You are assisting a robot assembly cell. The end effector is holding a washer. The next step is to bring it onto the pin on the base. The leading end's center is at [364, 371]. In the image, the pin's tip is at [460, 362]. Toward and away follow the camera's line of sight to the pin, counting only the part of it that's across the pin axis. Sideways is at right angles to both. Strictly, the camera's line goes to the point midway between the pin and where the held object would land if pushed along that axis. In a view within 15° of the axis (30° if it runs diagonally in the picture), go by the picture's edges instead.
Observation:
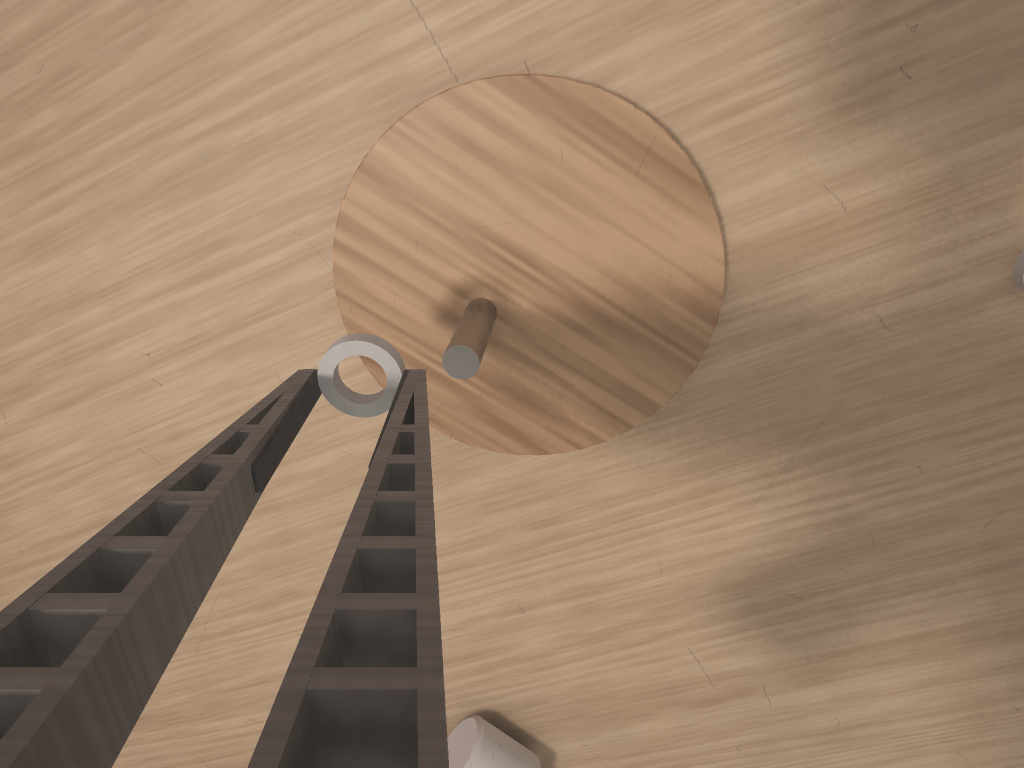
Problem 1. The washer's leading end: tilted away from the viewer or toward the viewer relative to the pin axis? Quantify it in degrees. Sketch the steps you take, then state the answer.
If it were straight, the washer would be seen about 31° from end-on
It's seen about 28° from end-on
Its back end leans 31 - 28 = 3° toward the viewer, so its leading end points away from the viewer
Answer: 3 deg away

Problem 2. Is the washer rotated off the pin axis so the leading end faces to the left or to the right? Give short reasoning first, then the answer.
Leading end at [364, 371]
10 mm back along its center line: [355, 390]
If it were straight, that would be at [350, 390]
The difference has a component of 3.6 px to the right
At about 4.67 px/mm, that's 3.6 / 4.67 = 0.8 mm
Its back end leans asin(0.8 / 10) = 5° that way, so its leading end points to the left
Answer: Left

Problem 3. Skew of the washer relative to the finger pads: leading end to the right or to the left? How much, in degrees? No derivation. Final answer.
0 deg

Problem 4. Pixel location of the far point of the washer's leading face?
[348, 402]

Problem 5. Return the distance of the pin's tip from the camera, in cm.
17.1 cm

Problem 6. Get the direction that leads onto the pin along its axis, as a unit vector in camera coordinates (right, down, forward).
[0.09, -0.43, 0.90]

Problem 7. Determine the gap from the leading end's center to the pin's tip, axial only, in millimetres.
20.5

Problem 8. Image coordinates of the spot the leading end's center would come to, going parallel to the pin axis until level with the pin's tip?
[388, 338]

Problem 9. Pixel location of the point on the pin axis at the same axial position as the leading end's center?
[446, 398]
